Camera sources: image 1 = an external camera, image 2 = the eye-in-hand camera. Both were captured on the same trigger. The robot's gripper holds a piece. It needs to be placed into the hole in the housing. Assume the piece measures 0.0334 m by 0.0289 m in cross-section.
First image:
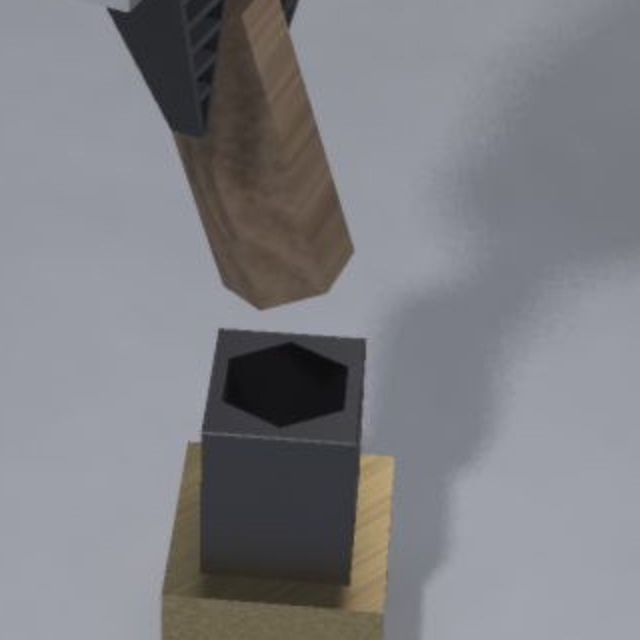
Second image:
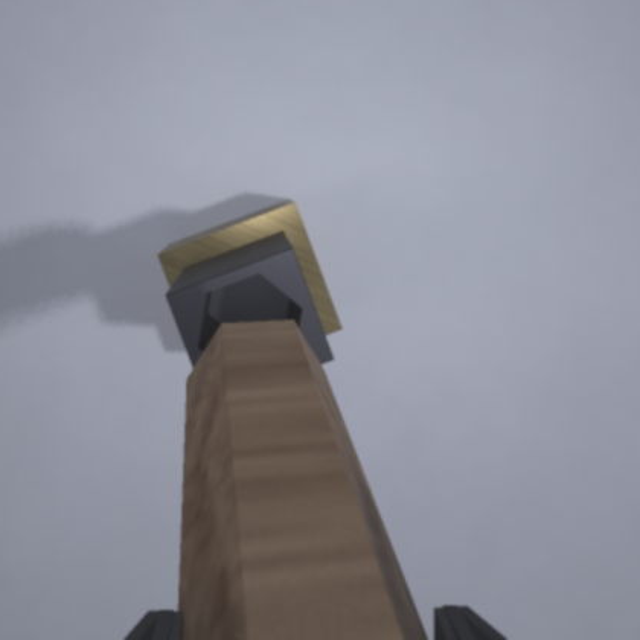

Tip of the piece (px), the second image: [256, 374]
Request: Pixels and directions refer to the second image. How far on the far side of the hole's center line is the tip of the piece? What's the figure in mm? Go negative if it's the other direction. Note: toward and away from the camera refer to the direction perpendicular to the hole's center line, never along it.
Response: -0.6
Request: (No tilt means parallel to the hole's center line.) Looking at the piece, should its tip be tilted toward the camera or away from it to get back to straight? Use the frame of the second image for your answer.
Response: away
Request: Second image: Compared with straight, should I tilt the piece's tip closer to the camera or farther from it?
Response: Farther from the camera.
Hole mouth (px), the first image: [285, 383]
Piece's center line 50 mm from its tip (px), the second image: [297, 608]
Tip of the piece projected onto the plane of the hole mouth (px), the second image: [255, 326]
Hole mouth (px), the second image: [250, 328]
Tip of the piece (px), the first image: [288, 268]
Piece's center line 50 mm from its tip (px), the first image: [235, 99]
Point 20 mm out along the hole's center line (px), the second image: [250, 351]
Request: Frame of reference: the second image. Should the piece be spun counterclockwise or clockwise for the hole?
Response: Counterclockwise
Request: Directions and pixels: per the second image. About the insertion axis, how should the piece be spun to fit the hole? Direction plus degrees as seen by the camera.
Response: CCW 20.6°
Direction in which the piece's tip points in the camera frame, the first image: [0.27, 0.83, 0.49]
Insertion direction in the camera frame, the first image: [0.00, 0.85, 0.53]
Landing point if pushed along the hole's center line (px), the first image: [285, 388]
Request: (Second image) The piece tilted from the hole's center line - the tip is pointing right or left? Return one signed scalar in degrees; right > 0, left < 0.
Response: -5.7
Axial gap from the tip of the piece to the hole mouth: 37.0 mm
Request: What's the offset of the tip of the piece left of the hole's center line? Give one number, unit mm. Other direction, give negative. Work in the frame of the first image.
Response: 0.1
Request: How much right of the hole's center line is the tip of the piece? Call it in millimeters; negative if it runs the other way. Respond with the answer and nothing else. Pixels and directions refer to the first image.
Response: -0.1
